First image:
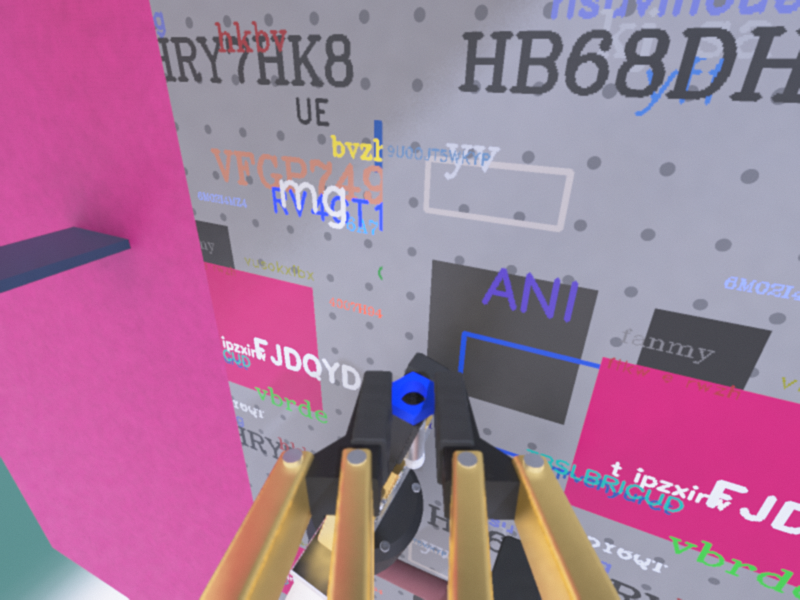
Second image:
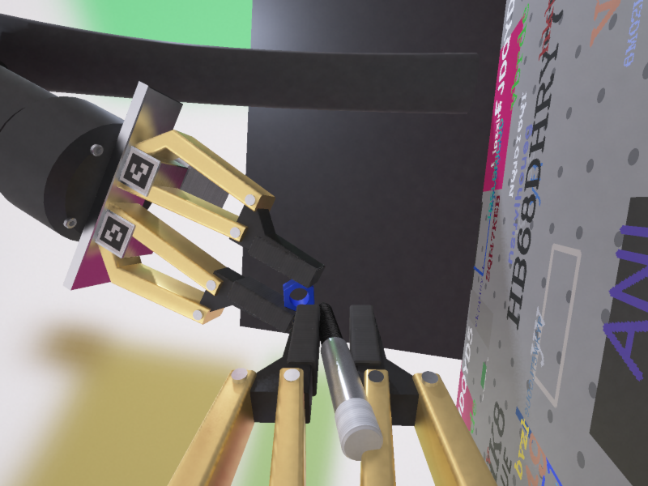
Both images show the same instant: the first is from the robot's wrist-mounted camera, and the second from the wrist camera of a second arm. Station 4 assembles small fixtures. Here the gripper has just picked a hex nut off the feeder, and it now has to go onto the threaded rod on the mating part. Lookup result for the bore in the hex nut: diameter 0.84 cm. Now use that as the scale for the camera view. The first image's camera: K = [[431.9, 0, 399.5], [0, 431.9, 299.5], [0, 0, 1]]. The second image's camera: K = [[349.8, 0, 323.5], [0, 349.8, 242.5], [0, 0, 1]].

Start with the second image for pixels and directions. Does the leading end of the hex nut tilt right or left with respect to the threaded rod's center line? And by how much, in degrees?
0 degrees
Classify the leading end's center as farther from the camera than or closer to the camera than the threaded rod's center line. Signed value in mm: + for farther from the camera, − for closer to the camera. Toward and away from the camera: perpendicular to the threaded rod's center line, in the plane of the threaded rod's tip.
-6.6
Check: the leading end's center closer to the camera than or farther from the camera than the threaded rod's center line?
Closer
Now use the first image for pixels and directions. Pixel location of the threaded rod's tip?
[413, 380]
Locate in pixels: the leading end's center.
[413, 403]
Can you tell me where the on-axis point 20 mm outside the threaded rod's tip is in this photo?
[413, 346]
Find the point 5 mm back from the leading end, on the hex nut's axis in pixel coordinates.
[413, 395]
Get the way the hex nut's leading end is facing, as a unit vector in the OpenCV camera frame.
[0.03, 0.66, 0.75]
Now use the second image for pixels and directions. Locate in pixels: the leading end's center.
[299, 297]
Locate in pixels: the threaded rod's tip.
[322, 311]
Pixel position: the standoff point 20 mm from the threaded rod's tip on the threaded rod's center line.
[317, 292]
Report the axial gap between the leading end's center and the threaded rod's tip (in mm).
4.1 mm
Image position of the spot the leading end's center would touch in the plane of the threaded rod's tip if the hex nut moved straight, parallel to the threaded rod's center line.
[299, 301]
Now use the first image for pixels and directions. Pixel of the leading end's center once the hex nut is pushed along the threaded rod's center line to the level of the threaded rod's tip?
[413, 409]
